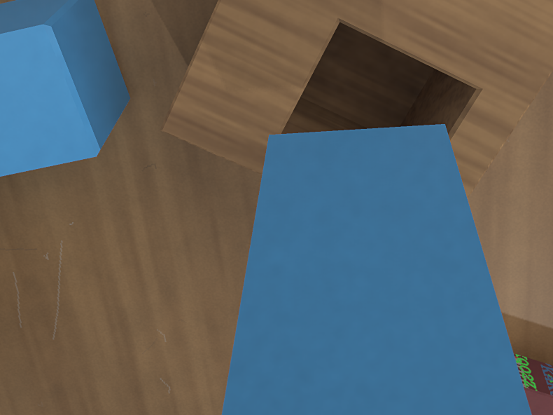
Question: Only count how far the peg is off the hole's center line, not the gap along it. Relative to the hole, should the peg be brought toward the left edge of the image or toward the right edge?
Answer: It should be brought toward the right edge.
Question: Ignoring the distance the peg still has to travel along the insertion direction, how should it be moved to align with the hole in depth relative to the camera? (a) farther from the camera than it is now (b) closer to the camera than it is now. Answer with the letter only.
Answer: b
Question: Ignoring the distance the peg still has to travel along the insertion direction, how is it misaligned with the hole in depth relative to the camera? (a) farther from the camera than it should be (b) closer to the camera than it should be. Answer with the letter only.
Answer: a
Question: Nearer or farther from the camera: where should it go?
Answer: nearer
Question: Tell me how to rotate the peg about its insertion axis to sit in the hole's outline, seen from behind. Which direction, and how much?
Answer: Clockwise, 31 degrees
